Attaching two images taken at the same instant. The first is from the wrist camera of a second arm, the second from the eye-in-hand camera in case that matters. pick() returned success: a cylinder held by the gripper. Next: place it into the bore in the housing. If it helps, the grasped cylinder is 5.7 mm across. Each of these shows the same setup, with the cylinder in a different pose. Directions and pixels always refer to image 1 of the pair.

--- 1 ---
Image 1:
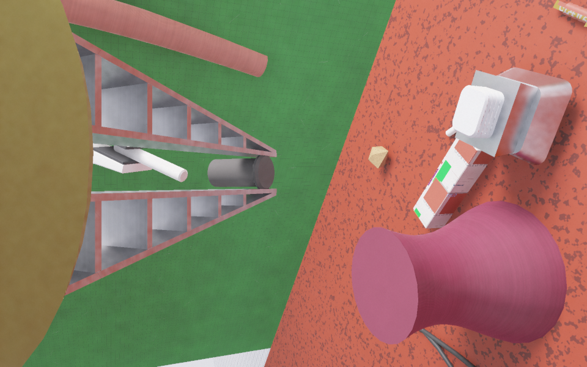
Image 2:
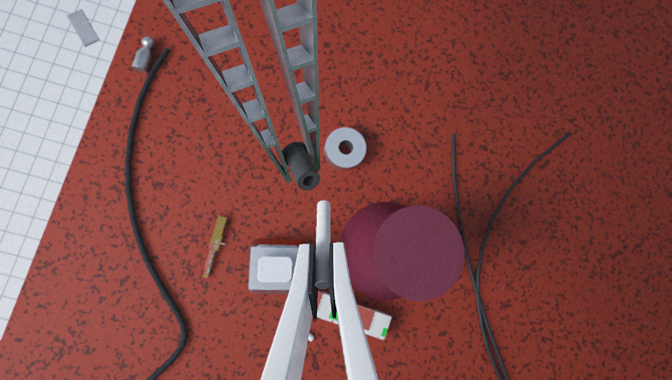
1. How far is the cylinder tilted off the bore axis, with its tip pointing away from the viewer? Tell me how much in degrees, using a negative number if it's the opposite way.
2

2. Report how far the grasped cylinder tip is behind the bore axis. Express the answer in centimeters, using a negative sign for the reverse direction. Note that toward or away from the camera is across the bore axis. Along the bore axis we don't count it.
0.01
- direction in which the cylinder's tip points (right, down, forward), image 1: [0.85, 0.35, -0.40]

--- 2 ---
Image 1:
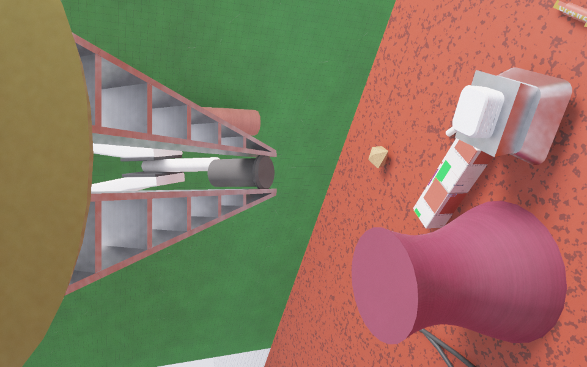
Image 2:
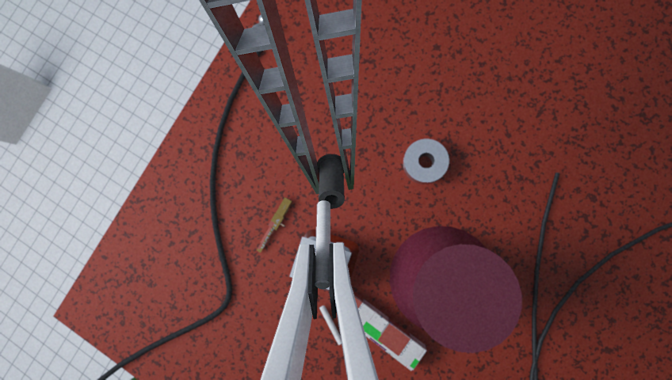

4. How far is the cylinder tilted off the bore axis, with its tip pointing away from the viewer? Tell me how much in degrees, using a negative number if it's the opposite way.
0

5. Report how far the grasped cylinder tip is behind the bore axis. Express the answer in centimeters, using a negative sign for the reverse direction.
0.20
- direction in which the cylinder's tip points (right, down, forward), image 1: [0.89, 0.00, -0.46]

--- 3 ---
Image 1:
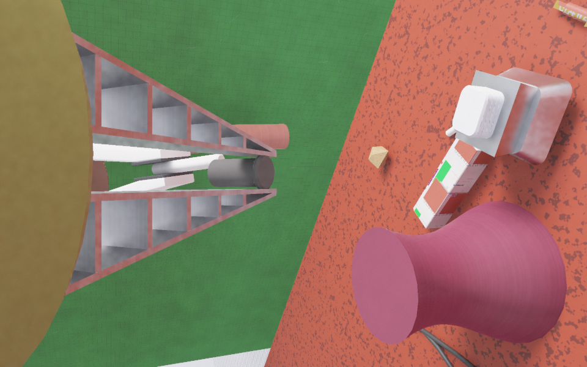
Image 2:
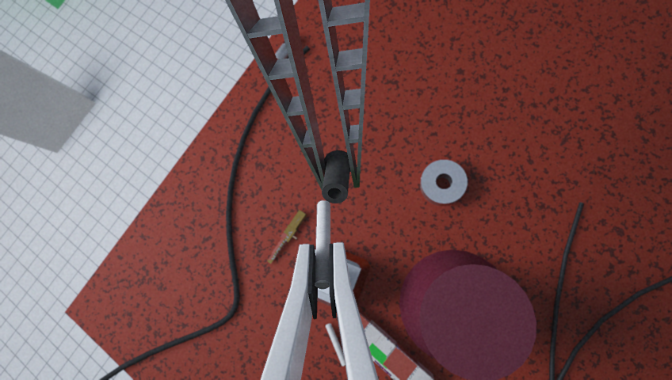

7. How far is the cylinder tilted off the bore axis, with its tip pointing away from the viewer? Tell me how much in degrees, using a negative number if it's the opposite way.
-5

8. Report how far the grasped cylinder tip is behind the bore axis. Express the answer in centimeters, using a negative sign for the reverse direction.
0.51
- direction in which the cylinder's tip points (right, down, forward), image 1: [0.84, -0.08, -0.54]

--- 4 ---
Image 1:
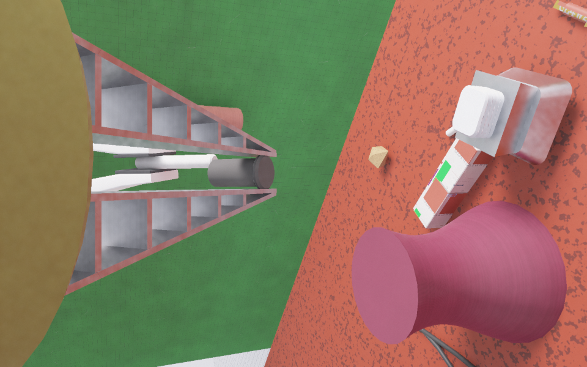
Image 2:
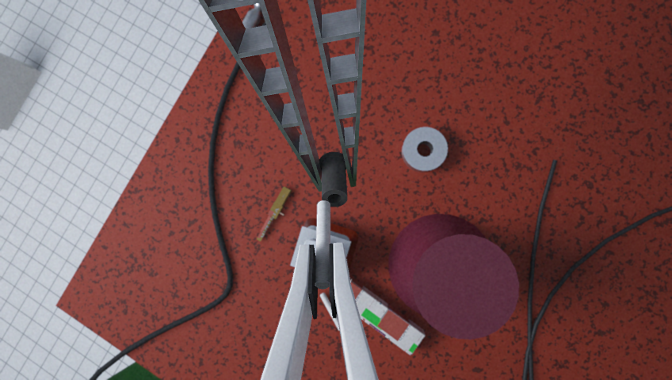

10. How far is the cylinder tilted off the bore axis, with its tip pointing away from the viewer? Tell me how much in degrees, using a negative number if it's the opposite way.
3

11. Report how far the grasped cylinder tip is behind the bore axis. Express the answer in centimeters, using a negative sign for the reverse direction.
0.12
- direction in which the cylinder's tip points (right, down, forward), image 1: [0.91, 0.00, -0.41]
